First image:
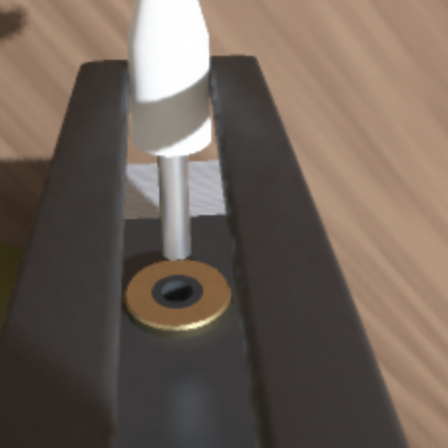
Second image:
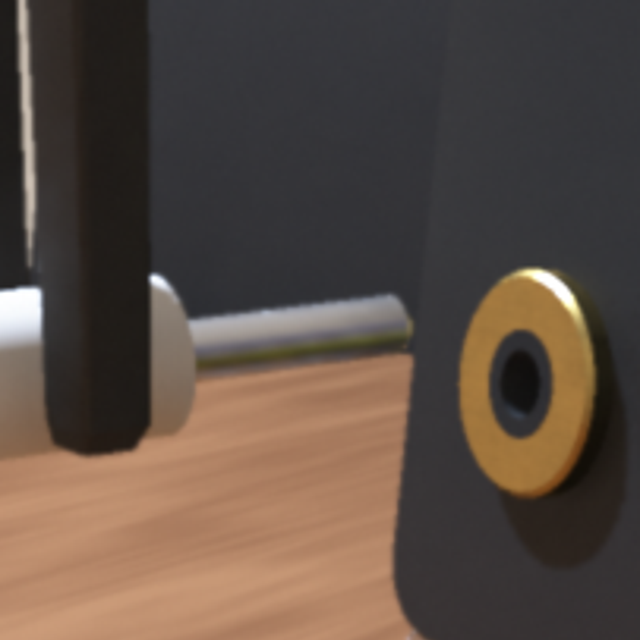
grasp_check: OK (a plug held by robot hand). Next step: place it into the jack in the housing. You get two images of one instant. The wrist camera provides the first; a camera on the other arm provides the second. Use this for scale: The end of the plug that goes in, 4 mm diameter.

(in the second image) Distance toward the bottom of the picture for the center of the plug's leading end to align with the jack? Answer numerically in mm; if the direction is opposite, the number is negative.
4

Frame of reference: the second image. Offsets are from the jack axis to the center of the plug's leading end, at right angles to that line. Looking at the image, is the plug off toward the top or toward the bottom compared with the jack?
It's off toward the top of the image.

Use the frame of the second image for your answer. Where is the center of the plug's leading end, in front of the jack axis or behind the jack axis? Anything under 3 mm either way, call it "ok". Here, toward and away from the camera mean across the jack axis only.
ok

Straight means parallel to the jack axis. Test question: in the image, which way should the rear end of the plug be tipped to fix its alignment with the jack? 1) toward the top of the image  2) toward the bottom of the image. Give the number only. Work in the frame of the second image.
1

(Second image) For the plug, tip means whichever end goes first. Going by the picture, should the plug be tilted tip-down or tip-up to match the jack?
tip-down

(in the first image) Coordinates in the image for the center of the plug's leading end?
(176, 255)

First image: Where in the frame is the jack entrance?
(177, 291)

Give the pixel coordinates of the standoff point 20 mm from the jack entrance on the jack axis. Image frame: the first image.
(170, 182)

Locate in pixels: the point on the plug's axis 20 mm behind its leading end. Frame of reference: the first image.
(171, 124)

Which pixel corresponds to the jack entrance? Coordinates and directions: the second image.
(520, 383)

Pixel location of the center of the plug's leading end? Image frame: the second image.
(400, 324)

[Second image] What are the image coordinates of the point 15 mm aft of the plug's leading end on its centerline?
(200, 350)

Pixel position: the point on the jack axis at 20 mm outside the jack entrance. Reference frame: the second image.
(268, 379)

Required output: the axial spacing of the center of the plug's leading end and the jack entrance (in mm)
10

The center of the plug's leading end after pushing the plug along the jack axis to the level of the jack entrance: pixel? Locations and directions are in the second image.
(524, 328)

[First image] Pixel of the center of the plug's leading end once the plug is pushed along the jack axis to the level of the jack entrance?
(180, 309)

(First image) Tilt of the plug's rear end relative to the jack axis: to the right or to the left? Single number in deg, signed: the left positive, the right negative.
-0.7
